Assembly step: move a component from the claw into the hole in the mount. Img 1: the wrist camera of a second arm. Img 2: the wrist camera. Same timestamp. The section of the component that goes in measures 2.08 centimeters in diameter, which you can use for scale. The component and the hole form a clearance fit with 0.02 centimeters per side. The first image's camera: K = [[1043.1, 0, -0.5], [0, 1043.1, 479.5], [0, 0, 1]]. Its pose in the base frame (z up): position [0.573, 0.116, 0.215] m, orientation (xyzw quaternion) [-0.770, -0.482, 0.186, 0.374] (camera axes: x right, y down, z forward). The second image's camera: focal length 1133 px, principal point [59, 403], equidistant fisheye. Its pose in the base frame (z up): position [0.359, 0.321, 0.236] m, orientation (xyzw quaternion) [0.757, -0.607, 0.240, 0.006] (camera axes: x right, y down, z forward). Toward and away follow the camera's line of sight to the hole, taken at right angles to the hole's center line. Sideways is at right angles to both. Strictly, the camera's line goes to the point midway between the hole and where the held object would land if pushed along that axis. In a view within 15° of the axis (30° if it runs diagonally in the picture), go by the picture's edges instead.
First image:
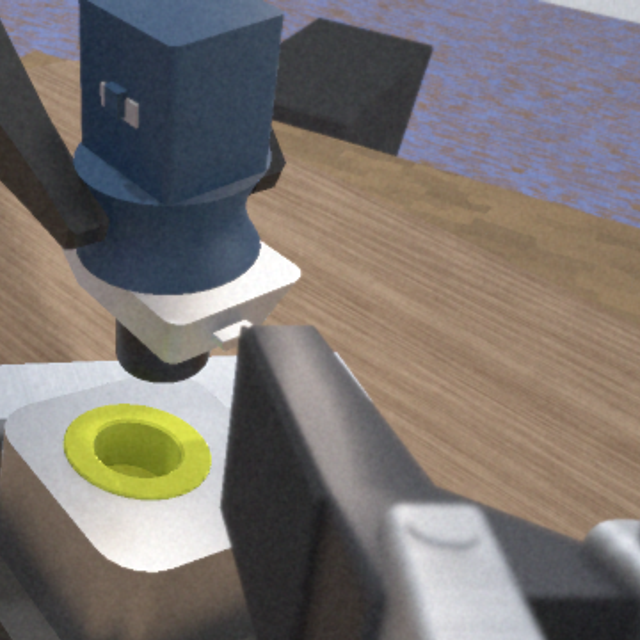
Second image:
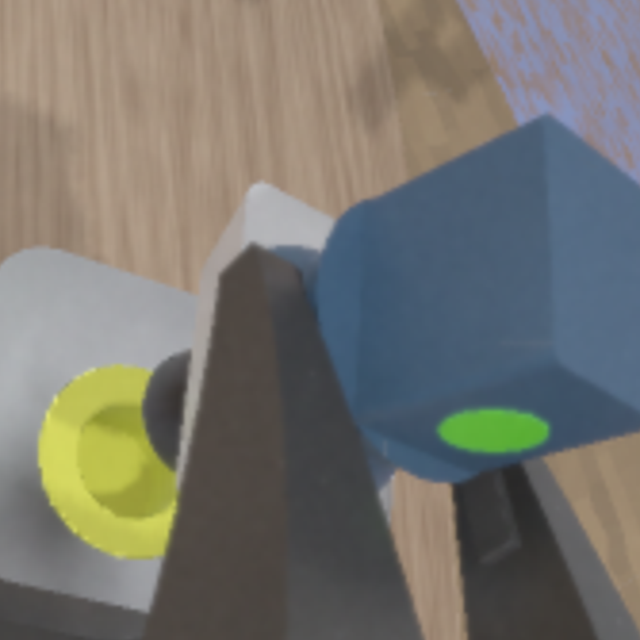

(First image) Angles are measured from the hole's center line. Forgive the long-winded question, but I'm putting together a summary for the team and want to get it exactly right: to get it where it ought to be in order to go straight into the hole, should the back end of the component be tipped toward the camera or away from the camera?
Away

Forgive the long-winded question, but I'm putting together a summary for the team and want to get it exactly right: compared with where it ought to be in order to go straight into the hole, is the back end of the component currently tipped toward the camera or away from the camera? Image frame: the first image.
Toward

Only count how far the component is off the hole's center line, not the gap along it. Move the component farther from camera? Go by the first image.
No

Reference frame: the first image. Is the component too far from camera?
Yes

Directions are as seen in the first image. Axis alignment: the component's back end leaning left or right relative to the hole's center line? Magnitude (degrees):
7 degrees left

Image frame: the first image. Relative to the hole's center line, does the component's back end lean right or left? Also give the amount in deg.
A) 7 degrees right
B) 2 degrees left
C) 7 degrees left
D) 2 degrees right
C

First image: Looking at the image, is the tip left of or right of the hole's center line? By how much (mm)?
1 mm right

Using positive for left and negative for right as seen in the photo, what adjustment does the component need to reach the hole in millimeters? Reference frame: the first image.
+1 mm
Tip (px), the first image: [162, 355]
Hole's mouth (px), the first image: [137, 447]
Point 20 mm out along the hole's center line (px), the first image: [151, 378]
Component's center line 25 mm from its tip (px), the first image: [166, 259]
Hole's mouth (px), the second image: [134, 459]
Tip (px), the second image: [193, 419]
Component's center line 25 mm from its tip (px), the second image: [301, 380]
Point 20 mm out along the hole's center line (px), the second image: [187, 429]
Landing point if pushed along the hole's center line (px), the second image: [124, 458]
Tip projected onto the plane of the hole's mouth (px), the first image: [143, 444]
